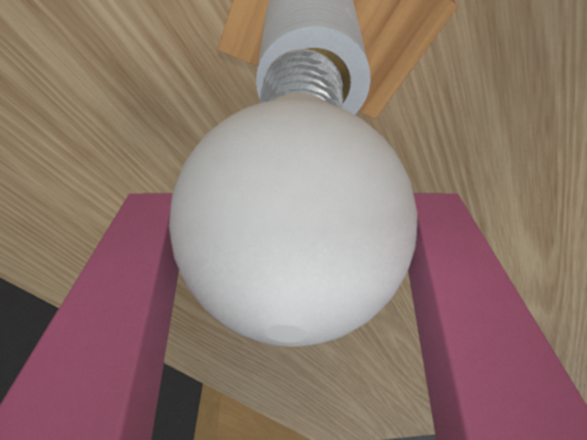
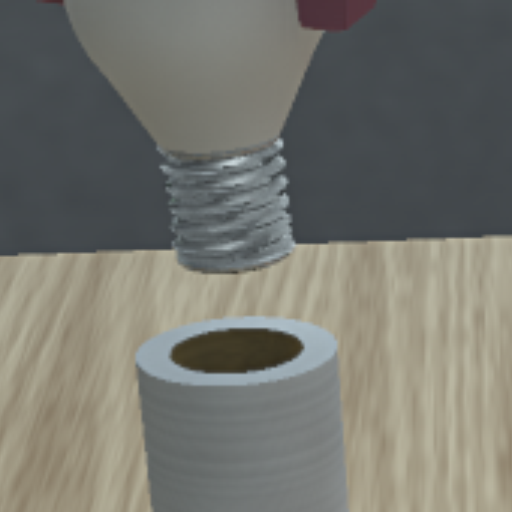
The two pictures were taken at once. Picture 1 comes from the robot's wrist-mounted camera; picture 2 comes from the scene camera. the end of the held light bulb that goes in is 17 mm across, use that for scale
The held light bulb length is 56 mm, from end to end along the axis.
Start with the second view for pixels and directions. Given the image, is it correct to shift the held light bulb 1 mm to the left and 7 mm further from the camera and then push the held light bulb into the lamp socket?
Not yet. That move goes the wrong way. Tilt the held light bulb's tail end 3° to the right, pivoting on its leading end. Move the held light bulb 1 mm to the left and 7 mm nearer to the camera. Then guide it straight in.
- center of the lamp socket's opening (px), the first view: (313, 85)
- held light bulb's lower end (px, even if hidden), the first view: (302, 85)
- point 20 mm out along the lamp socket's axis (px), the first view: (315, 134)
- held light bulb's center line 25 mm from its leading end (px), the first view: (297, 164)
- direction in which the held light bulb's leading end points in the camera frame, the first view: [0.05, -0.77, 0.64]
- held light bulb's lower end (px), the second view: (235, 255)
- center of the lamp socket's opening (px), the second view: (236, 350)
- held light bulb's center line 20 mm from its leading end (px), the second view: (216, 112)
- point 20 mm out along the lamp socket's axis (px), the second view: (224, 208)
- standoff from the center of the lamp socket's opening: 11 mm
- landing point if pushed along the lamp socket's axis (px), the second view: (242, 333)
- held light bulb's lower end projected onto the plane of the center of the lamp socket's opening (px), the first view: (302, 60)
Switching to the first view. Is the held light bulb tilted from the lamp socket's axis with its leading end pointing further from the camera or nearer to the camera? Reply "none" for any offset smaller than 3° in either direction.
none
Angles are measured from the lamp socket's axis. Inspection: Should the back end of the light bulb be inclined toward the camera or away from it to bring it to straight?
The back end should be inclined 2° toward the camera.
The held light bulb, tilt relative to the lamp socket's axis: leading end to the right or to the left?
right
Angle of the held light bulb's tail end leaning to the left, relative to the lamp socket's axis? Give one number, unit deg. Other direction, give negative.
2
